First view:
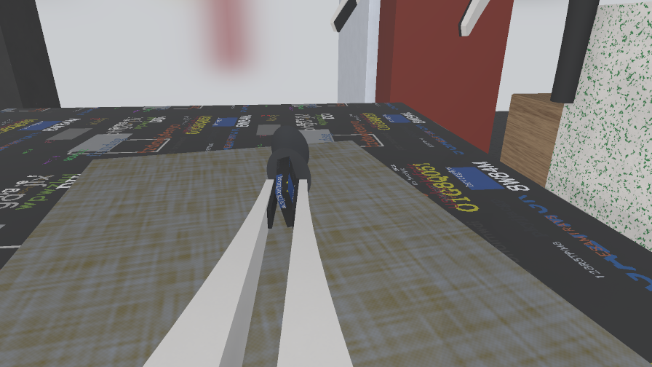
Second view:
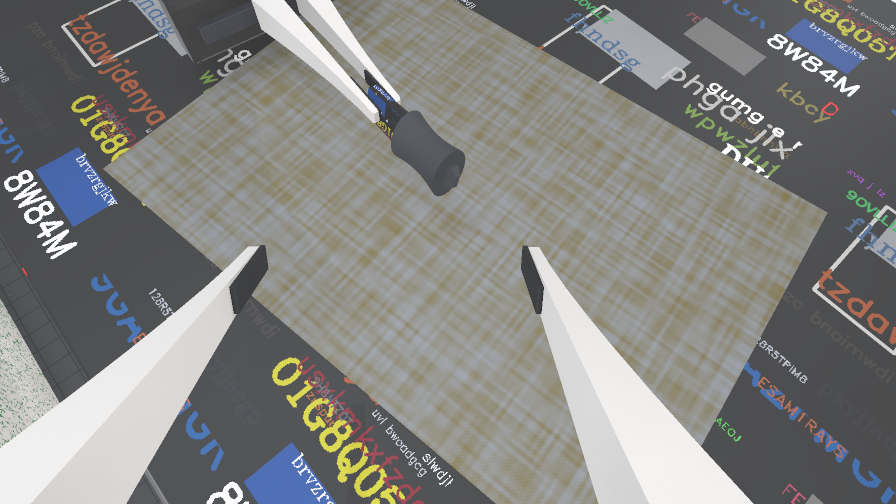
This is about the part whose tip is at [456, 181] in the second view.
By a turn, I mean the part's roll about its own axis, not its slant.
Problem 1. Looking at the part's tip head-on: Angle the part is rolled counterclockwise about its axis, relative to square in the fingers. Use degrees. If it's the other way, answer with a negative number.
-15
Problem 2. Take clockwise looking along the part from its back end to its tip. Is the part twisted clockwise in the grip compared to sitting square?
No
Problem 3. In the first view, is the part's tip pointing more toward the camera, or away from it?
Away
